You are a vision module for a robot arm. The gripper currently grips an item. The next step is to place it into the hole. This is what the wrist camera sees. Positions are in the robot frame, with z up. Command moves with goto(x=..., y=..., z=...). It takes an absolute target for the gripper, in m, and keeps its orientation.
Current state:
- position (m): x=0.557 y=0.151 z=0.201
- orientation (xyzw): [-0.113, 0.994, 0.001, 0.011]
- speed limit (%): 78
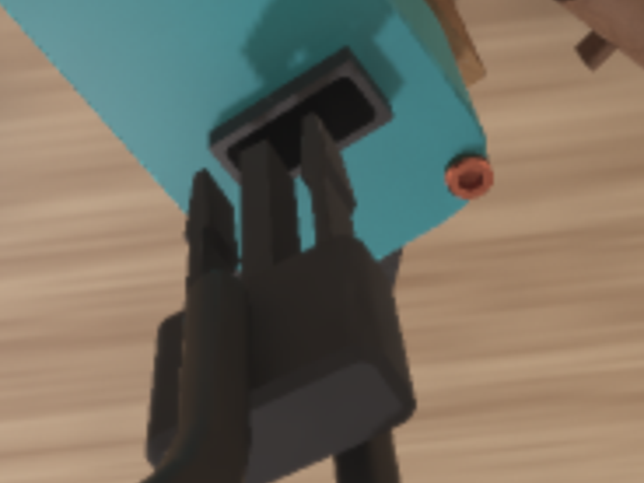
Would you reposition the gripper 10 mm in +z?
goto(x=0.557, y=0.151, z=0.211)

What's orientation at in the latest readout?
[-0.113, 0.994, 0.001, 0.011]
